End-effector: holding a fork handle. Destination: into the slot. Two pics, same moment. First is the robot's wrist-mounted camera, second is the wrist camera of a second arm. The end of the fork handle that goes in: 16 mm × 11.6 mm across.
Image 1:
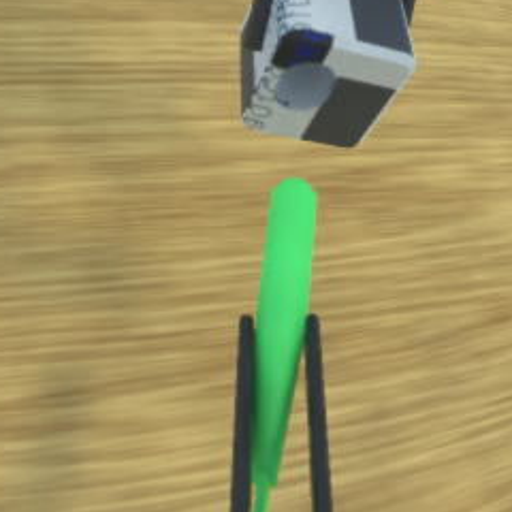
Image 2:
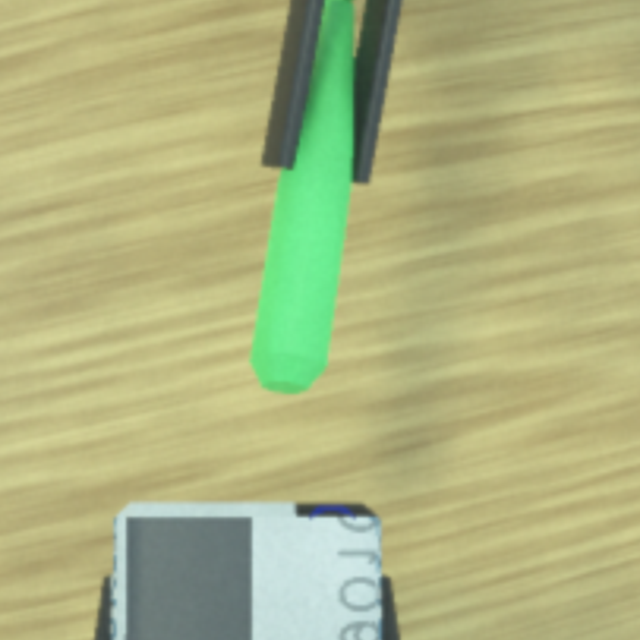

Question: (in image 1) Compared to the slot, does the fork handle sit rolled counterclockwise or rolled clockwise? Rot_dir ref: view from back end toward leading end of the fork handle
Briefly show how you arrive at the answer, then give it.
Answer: Across its leading end, its midline runs from (281, 187) to (308, 189)
Matched to the slot, that would run from (282, 185) to (307, 192)
So it's rolled about 20° counterclockwise
=> counterclockwise

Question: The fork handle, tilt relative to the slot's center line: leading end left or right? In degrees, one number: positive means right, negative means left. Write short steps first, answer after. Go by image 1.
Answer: Leading end at (295, 188)
50 mm back along its center line: (276, 369)
If it were straight, that would be at (308, 374)
The difference has a component of 31.3 px left
At about 4.49 px/mm, that's 31.3 / 4.49 = 7.0 mm
Its back end leans asin(7.0 / 50) = 8° that way, so its leading end points right
=> 8

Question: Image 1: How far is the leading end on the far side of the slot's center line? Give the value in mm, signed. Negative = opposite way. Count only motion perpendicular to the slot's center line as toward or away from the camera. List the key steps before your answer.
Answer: Image 1: leading end at (295, 188), slot at (304, 87)
Image 2: leading end at (284, 387), slot at (296, 513)
Let g be the gap along the axis, d the offset away from image 1's camera, and s the offset to the right in image 1
s ≈ -4.6 mm
In image 1 it looks 25.7 mm out along the axis: 0.75 g + 0.66 d + 0.01 s = 25.7
In image 2 it looks 21.4 mm out along the axis: 1.0 g - 0.08 d + 0.04 s = 21.4
Solving: g = 22.6 mm, d = 13.3 mm
=> 13.3

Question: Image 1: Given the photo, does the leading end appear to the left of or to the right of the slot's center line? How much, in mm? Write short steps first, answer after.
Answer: Leading end at (295, 188), slot at (304, 87)
Gap along the axis ≈ 22.8 mm
Pushed straight in, it lands at (290, 120)
Its miss has a component of 16.9 px left
Scale that way ≈ 3.71 px/mm
Offset = 16.9 / 3.71 = 4.6 mm
=> 4.6 mm left

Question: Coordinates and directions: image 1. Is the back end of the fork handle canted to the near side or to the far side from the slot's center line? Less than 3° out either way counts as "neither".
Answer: near side

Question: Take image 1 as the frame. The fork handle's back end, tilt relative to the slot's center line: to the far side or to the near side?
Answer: near side

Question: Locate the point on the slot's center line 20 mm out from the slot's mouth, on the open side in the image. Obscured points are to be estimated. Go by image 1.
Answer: (310, 148)

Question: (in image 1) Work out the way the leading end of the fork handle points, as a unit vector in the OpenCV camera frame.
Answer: [0.09, -0.80, 0.60]

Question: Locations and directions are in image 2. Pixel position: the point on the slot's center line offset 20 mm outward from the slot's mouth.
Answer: (295, 386)

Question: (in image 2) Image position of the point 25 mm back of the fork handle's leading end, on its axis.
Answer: (304, 250)

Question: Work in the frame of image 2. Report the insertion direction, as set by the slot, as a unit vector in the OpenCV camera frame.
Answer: [0.00, 0.98, -0.22]

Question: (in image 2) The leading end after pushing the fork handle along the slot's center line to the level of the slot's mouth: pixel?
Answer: (285, 521)
